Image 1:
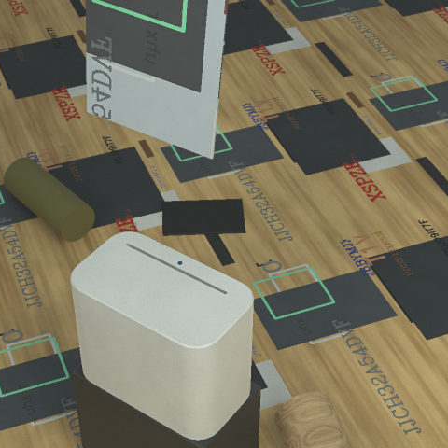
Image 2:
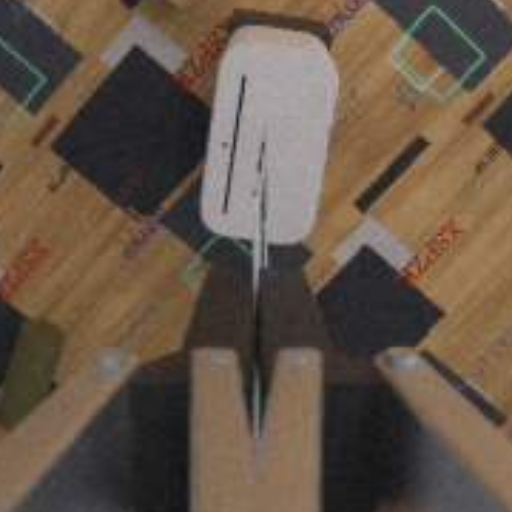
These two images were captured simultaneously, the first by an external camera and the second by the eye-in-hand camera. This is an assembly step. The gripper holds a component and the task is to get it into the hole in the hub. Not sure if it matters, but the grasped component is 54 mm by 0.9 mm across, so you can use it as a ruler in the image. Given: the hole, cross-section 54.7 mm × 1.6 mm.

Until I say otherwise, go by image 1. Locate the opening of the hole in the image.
[175, 267]
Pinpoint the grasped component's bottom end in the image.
[148, 134]
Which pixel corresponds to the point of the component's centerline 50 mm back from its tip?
[153, 16]
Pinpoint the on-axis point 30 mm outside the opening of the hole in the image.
[173, 215]
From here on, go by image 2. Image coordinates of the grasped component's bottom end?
[265, 218]
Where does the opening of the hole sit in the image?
[234, 146]
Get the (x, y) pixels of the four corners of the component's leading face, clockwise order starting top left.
[264, 130], [267, 130], [267, 302], [264, 302]
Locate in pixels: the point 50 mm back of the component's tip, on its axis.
[260, 271]
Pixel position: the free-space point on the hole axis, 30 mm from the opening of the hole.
[230, 167]
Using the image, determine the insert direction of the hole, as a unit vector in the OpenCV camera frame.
[0.02, -0.30, 0.95]
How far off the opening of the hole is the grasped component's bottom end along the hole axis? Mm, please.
77.7 mm
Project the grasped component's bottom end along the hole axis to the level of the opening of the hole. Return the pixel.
[266, 151]
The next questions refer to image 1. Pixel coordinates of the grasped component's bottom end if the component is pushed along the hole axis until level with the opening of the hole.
[157, 283]
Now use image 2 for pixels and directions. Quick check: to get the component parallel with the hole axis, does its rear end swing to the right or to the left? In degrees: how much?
right, 1 degree
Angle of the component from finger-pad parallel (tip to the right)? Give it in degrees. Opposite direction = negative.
+2
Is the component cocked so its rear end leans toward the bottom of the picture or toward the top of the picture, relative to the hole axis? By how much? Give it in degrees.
up, 4 degrees
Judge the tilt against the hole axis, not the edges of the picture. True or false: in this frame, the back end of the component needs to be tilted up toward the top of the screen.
False
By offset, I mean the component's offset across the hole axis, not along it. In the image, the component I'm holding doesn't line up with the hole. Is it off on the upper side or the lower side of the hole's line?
lower
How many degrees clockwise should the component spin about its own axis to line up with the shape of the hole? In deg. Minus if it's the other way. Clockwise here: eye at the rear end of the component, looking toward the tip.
+8
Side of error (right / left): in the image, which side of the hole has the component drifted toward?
Right
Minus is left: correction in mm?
-12.3 mm
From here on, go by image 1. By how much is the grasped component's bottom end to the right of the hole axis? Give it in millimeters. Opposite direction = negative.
-8.1
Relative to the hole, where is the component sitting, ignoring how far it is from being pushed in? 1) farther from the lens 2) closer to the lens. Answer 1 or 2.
2
